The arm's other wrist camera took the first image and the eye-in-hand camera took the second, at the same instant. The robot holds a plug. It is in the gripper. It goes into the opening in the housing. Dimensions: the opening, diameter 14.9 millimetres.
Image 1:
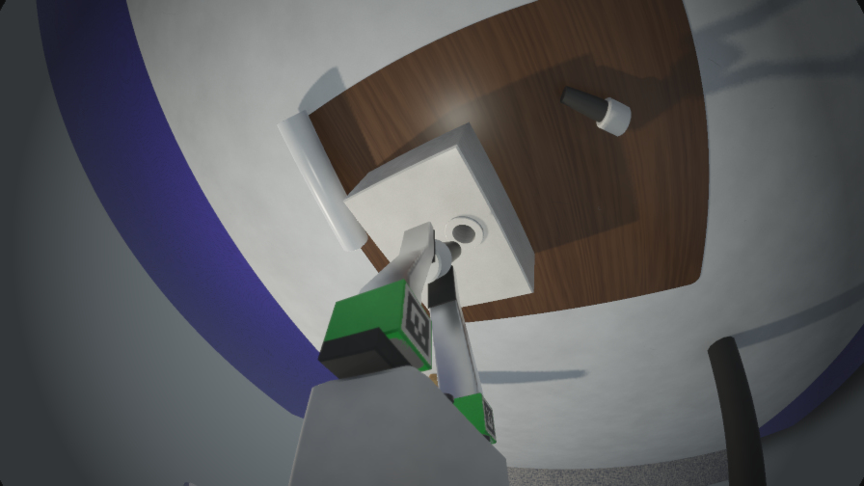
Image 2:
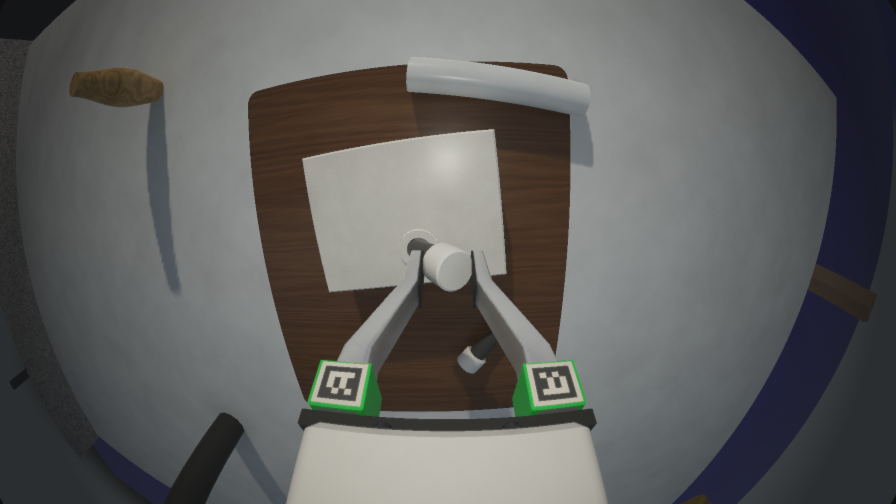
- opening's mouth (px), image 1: (463, 234)
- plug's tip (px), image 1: (452, 250)
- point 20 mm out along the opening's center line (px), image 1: (457, 255)
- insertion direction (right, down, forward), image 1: [0.26, -0.63, 0.74]
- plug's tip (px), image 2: (416, 249)
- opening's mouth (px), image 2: (418, 249)
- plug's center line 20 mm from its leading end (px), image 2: (433, 258)
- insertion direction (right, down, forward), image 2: [0.00, -0.30, 0.96]
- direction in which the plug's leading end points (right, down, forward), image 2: [-0.52, -0.26, 0.81]
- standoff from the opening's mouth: 1.43 cm
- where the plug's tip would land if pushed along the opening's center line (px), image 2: (418, 242)
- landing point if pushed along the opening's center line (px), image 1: (457, 235)
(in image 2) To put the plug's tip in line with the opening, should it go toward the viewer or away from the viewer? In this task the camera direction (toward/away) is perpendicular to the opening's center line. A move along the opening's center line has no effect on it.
away
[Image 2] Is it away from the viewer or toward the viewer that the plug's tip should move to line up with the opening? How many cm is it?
0.42 cm away
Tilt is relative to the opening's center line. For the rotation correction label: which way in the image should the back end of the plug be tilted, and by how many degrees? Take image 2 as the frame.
Left, 30°
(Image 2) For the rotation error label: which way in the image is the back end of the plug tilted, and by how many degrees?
Right, 30°
